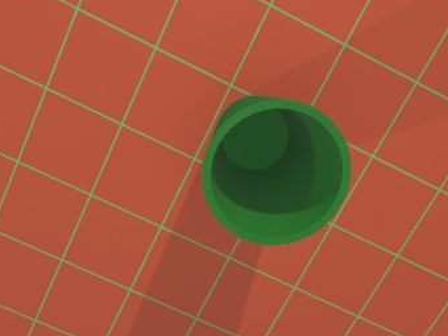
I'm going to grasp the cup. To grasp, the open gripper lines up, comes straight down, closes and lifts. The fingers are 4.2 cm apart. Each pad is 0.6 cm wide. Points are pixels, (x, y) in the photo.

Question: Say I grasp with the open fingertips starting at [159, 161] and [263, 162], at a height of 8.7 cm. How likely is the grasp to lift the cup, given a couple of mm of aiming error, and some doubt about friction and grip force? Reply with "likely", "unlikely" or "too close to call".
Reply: too close to call
